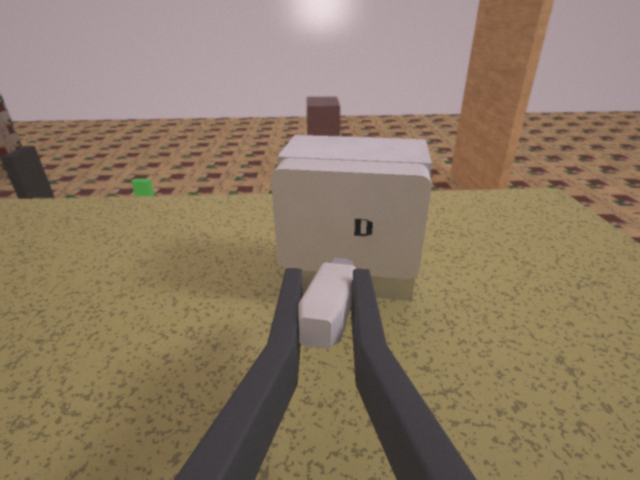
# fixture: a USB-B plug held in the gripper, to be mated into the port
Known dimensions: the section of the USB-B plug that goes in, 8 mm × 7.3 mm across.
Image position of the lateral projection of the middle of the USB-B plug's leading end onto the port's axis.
[359, 255]
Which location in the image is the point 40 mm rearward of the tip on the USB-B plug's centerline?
[322, 316]
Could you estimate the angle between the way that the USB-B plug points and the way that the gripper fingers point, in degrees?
21 degrees
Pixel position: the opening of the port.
[363, 227]
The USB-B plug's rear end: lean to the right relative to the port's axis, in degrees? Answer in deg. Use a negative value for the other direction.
-4
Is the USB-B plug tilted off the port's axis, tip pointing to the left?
No
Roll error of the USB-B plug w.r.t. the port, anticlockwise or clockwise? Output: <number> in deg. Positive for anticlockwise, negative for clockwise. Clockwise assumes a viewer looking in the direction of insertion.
+1
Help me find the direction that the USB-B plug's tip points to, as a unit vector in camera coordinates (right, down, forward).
[0.21, -0.29, 0.93]
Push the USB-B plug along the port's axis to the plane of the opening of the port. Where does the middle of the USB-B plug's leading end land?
[349, 239]
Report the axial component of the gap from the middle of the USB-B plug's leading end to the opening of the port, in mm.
23 mm
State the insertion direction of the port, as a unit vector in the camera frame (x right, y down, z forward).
[0.16, -0.50, 0.85]
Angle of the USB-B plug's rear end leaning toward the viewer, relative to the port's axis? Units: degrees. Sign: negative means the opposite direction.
+13
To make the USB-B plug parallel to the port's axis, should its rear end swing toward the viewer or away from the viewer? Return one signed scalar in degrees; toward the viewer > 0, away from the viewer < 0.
-13
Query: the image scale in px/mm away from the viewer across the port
2.1
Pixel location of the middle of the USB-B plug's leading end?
[343, 267]
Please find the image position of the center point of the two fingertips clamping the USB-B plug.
[327, 290]
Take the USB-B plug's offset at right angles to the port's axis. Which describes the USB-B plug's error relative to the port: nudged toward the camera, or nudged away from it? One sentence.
It's nudged away from the camera.
